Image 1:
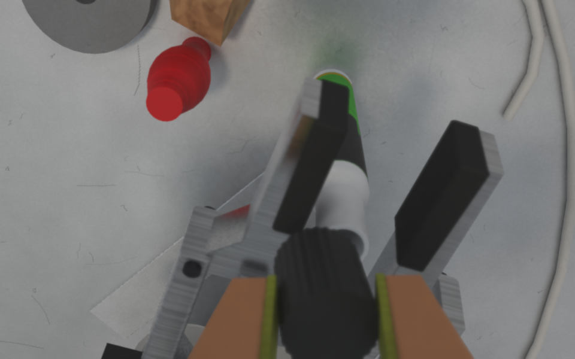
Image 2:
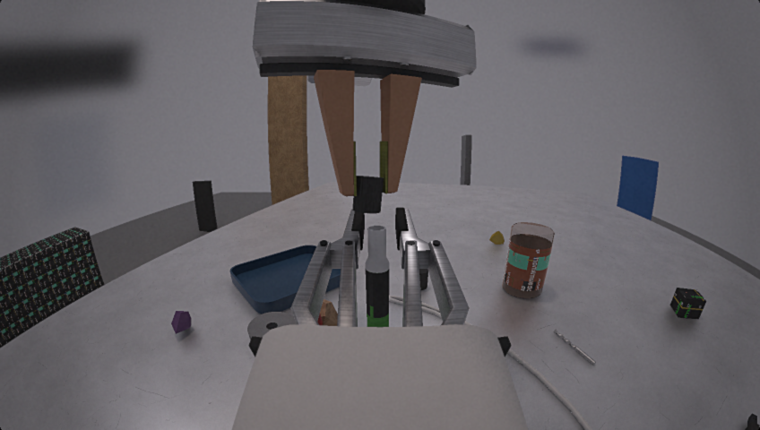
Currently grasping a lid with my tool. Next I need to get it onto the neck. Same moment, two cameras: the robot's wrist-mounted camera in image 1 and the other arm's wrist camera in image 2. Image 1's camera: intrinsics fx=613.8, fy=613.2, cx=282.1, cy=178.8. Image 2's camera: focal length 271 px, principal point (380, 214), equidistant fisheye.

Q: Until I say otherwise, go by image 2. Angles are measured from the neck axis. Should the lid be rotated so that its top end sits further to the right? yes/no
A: no
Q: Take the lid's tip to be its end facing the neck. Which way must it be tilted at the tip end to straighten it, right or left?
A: right
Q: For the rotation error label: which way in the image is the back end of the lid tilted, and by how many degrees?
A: Right, 6°
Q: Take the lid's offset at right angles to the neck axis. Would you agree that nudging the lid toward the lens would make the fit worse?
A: No
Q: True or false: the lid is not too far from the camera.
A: False
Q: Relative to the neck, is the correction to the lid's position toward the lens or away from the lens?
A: Toward the lens
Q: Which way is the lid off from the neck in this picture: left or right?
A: left
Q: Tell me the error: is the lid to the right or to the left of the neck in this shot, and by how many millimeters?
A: To the left, 7 millimeters
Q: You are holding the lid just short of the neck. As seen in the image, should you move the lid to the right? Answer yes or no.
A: Yes
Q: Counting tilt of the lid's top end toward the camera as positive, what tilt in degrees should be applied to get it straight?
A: 5°
